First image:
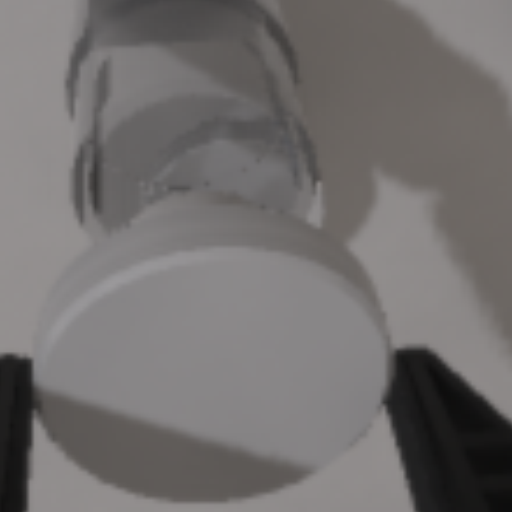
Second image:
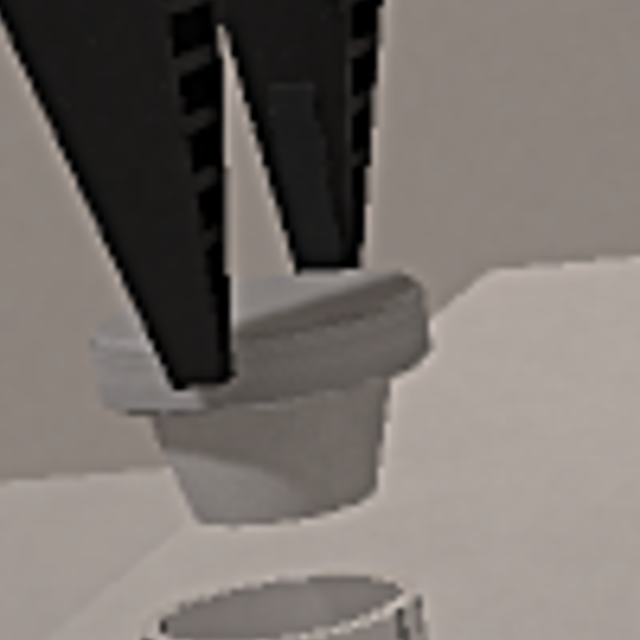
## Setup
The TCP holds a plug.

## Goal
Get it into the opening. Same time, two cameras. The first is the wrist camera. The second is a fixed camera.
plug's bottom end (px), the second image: (284, 502)
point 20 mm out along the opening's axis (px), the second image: (258, 461)
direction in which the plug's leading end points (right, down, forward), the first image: [0.00, -0.46, 0.89]
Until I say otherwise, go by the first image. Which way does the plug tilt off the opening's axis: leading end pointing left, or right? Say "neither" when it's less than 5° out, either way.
neither
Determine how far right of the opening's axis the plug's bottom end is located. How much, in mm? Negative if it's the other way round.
-0.6
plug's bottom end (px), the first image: (200, 260)
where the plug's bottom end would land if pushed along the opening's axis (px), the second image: (300, 607)
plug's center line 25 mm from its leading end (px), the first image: (214, 386)
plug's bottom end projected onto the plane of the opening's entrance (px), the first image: (193, 202)
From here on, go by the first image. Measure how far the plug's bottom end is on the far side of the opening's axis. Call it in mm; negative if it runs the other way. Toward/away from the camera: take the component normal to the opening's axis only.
2.8
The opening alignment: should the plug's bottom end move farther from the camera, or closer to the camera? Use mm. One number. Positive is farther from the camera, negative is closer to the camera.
-2.8
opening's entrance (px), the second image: (279, 608)
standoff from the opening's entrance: 14.3 mm
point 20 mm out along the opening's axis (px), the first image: (205, 270)
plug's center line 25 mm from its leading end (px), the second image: (257, 316)
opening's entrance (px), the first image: (195, 186)
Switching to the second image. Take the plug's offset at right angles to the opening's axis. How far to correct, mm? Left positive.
2.6 mm
